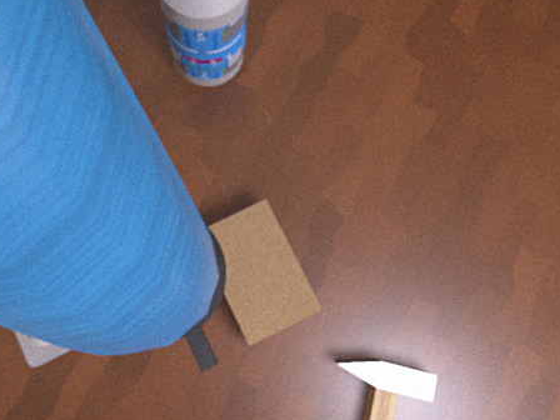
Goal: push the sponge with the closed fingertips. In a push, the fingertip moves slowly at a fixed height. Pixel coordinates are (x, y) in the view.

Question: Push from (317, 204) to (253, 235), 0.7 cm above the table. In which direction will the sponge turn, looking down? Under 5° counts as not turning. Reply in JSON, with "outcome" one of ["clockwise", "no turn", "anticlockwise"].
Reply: {"outcome": "anticlockwise"}
